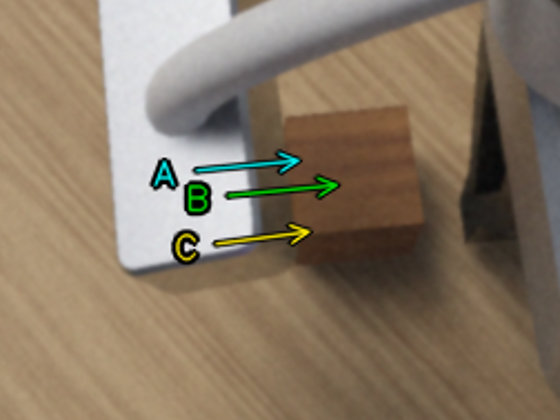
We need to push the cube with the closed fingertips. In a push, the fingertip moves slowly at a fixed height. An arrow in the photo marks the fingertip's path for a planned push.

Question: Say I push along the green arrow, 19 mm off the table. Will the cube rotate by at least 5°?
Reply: No.
